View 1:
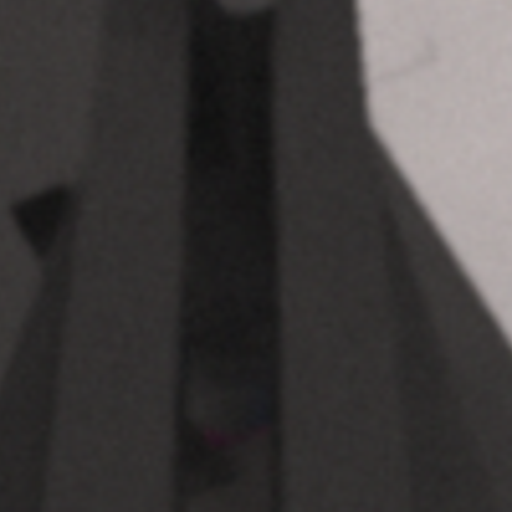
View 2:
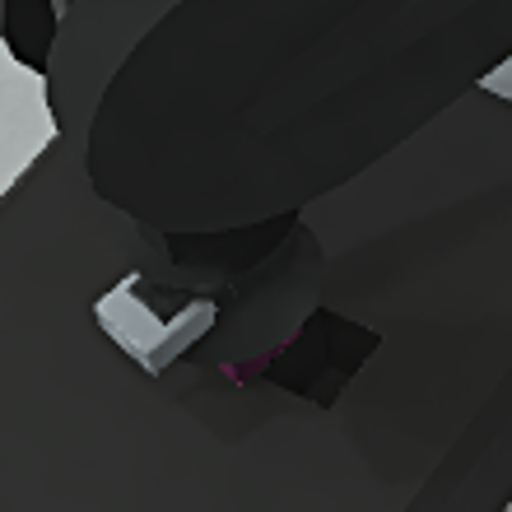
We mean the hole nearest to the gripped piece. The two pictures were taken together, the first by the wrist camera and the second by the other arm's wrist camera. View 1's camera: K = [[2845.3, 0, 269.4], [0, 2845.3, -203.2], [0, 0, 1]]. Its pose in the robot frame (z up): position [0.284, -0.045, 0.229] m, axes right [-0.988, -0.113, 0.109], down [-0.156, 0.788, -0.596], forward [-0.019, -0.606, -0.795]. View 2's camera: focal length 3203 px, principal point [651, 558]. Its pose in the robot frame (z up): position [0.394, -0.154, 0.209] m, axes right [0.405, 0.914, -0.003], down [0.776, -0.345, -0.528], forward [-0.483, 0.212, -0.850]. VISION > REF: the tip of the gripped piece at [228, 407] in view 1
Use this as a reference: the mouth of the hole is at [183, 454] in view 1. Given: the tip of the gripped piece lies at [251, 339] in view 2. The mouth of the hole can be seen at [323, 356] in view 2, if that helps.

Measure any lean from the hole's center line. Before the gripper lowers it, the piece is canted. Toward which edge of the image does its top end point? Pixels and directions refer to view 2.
Left

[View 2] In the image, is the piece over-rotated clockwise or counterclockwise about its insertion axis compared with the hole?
clockwise

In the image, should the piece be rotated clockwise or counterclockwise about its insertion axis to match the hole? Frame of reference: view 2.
counterclockwise

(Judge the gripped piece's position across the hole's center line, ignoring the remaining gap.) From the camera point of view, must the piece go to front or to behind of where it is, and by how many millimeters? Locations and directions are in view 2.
To front, 1.7 mm

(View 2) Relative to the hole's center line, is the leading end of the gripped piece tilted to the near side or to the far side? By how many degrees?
far side, 7 deg

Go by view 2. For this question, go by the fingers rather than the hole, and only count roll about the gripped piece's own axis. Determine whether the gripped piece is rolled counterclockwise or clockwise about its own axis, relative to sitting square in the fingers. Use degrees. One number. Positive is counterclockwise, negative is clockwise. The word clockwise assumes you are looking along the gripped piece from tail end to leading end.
15

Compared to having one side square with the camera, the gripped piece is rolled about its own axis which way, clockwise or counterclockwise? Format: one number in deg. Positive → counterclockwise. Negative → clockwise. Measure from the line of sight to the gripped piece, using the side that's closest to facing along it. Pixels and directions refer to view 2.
27

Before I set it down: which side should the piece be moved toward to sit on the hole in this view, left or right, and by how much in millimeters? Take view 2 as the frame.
Right, 4.2 millimeters

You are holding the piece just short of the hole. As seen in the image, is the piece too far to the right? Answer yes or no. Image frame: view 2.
No

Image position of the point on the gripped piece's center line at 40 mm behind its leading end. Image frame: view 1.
[230, 60]

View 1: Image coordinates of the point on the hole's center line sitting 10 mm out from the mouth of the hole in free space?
[196, 392]

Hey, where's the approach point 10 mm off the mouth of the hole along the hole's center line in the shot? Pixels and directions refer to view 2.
[307, 258]

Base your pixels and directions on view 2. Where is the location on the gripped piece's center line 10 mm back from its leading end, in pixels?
[226, 258]

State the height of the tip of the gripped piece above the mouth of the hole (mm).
0.6 mm

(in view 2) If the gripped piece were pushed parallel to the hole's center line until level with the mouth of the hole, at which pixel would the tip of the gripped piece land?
[252, 344]

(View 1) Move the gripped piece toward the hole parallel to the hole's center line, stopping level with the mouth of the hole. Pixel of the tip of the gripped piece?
[227, 411]
